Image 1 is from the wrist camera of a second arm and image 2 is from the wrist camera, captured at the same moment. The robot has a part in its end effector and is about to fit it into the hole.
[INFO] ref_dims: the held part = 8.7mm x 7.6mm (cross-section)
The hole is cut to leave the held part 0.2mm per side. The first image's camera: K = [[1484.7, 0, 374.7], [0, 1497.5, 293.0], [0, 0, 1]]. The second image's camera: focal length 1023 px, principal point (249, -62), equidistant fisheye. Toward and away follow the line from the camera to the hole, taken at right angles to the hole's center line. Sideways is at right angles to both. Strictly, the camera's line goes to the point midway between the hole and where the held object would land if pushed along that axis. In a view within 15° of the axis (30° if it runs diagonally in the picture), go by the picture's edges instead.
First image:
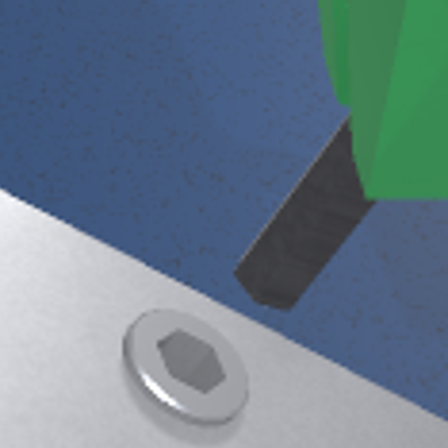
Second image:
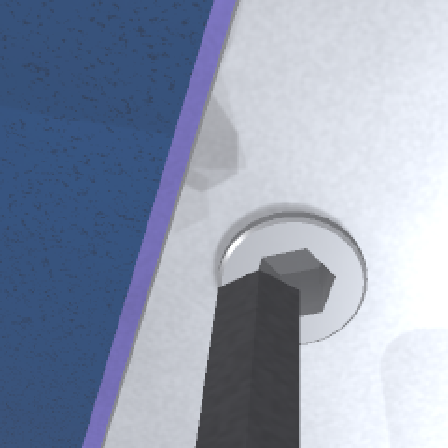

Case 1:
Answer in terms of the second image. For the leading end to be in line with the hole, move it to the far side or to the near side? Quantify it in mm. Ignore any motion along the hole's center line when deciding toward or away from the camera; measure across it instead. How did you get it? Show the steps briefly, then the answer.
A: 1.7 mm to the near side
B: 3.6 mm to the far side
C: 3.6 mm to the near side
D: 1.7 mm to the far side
The second image: leading end at (258, 306), hole at (292, 285)
The first image: leading end at (264, 285), hole at (191, 360)
Let g be the gap along the axis, d the offset away from the second image's camera, and s the offset to the right in the second image
s ≈ -3.4 mm
In the second image it looks 2.0 mm out along the axis: 0.48 g + 0.88 d + 0.03 s = 2.0
In the first image it looks 11.6 mm out along the axis: 0.78 g - 0.36 d - 0.5 s = 11.6
Solving: g = 11.0 mm, d = -3.6 mm
Final answer: B
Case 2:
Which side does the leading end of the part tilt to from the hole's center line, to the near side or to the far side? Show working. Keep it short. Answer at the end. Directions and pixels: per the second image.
If it were straight, the part would be seen about 30° from end-on
It's seen about 32° from end-on
Its rear end leans 32 - 30 = 2° to the far side, so its leading end points to the near side
Final answer: near side
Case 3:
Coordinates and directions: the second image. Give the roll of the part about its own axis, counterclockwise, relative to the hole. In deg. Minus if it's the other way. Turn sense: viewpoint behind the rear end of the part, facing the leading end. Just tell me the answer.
16
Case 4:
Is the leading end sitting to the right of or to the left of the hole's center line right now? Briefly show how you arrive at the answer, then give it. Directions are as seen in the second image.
Leading end at (258, 306), hole at (292, 285)
Gap along the axis ≈ 10.9 mm
Pushed straight in, it lands at (261, 254)
Its miss has a component of 32.3 px left
Scale that way ≈ 9.58 px/mm
Offset = 32.3 / 9.58 = 3.4 mm
Final answer: left
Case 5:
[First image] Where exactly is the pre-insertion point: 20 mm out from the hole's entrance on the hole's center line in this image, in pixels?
(285, 245)
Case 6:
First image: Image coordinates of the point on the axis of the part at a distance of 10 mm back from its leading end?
(310, 225)
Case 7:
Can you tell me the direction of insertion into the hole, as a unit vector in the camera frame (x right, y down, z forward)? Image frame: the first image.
[-0.57, 0.63, 0.53]
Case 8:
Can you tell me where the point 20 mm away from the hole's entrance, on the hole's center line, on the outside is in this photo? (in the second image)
(293, 392)
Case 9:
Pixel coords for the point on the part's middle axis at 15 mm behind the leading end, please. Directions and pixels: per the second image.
(252, 399)
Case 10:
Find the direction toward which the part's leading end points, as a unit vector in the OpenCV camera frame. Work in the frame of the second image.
[0.04, -0.19, 0.98]
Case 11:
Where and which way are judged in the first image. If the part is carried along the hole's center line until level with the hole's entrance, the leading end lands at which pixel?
(215, 345)
